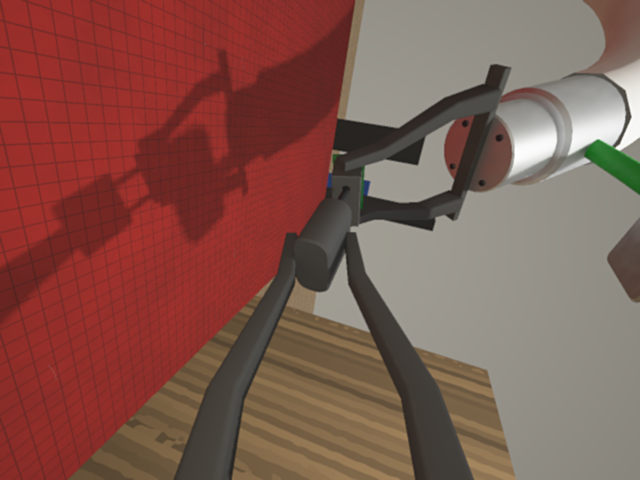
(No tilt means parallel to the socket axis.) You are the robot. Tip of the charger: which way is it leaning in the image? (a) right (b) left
a
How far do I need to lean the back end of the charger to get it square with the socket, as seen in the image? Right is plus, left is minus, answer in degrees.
13°
